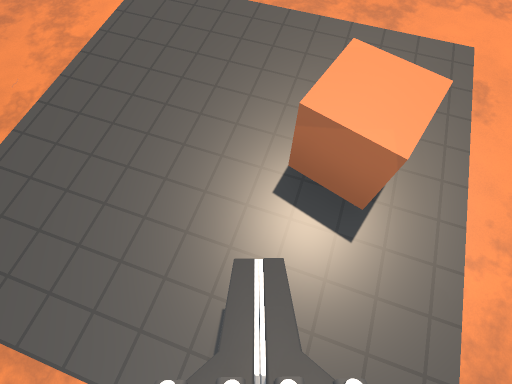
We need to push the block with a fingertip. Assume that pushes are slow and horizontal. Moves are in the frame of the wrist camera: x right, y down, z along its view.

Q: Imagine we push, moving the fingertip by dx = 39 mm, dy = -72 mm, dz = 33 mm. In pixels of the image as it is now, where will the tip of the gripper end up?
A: (335, 108)

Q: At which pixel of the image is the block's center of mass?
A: (358, 129)

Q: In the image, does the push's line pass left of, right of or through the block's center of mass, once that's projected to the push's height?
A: Left of it

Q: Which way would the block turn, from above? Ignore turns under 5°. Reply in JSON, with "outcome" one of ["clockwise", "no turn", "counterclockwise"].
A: {"outcome": "clockwise"}

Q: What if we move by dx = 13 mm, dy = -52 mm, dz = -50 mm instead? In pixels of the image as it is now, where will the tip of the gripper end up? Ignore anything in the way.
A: (325, 89)

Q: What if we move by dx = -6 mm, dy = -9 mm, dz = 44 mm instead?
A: (247, 231)

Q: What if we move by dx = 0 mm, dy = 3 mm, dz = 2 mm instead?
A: (258, 277)

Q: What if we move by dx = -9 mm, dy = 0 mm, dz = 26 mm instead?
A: (239, 255)

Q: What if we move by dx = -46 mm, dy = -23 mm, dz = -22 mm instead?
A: (111, 216)
